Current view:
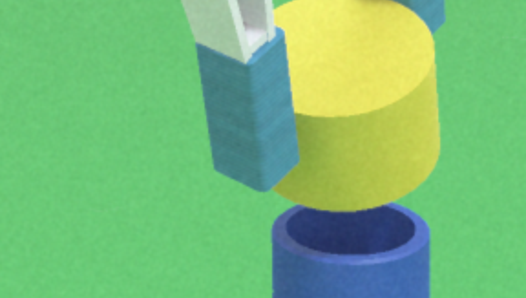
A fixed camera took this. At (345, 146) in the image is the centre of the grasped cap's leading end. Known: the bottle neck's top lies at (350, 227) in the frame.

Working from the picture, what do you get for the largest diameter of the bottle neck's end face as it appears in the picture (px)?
152 px
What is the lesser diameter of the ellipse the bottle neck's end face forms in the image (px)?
63 px
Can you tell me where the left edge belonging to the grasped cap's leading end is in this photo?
(252, 150)
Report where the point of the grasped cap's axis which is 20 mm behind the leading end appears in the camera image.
(336, 56)
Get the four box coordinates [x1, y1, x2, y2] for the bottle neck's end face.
[274, 196, 426, 260]
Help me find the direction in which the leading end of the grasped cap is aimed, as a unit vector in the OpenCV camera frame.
[0.17, 0.80, 0.57]
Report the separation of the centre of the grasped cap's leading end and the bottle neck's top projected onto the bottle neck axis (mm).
15.6 mm
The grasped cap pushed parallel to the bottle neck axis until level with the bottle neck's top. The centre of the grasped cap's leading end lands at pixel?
(346, 231)
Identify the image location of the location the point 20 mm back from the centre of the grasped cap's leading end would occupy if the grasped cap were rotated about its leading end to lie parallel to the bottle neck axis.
(344, 35)
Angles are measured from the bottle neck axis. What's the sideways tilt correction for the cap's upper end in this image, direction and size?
Right, 4°
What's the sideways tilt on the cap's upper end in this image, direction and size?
Left, 4°
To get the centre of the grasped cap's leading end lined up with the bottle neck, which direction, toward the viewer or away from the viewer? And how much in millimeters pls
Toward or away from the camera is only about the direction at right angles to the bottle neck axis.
away, 1.8 mm
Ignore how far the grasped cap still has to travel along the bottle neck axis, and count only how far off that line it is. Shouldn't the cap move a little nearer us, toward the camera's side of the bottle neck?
No
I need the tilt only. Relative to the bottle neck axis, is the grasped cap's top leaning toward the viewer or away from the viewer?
toward
